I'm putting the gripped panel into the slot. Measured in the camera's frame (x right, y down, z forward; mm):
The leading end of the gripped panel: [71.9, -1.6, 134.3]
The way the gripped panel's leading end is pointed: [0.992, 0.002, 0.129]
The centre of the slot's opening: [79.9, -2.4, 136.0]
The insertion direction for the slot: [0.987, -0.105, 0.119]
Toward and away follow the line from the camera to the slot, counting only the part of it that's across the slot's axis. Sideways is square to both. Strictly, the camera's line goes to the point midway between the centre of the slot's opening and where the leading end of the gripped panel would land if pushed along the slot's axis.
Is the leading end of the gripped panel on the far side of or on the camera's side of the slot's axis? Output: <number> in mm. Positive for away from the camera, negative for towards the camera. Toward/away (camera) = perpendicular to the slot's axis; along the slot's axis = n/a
-0.8
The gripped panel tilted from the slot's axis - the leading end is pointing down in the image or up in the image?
Down
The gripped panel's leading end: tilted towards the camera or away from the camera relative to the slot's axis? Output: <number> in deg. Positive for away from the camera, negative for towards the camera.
+1
